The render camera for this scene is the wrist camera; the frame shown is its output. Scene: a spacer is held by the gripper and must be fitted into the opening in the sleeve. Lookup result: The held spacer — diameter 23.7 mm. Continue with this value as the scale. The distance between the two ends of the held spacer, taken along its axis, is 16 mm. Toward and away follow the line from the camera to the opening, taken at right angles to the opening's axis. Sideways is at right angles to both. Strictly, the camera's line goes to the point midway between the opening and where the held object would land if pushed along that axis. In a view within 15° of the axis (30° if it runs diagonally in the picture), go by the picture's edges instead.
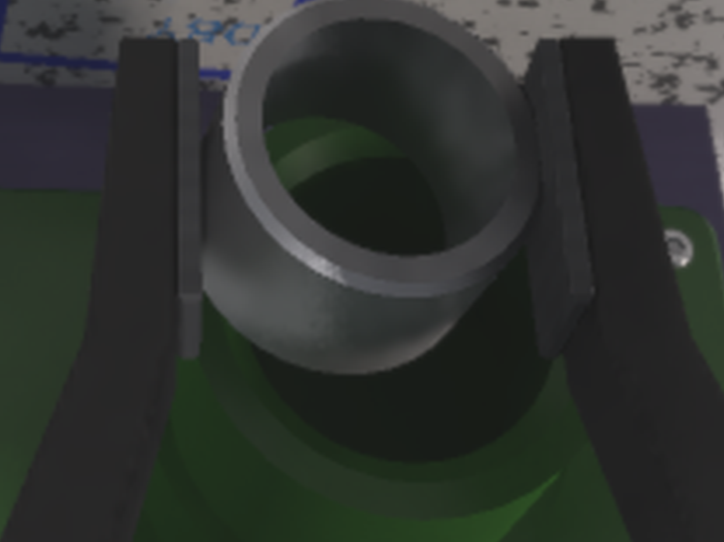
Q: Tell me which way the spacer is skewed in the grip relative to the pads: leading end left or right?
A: left

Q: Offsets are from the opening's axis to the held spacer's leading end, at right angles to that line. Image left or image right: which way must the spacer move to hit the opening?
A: Image right

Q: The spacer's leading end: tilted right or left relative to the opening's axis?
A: left

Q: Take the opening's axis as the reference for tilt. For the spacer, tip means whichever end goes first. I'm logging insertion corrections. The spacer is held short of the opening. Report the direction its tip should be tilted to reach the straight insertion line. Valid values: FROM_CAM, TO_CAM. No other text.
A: FROM_CAM

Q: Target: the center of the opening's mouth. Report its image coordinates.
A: (404, 293)

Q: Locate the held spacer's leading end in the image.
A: (331, 224)

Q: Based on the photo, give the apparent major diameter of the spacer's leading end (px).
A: 309 px

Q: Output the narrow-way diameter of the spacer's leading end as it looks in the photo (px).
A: 268 px

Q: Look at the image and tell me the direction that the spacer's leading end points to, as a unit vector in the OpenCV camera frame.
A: [-0.18, 0.56, 0.81]

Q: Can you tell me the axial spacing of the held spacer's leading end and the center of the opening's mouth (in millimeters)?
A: 5 mm

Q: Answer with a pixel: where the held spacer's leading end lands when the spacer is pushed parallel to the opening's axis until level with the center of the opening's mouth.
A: (322, 250)

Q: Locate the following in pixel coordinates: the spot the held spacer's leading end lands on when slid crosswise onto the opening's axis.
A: (416, 268)
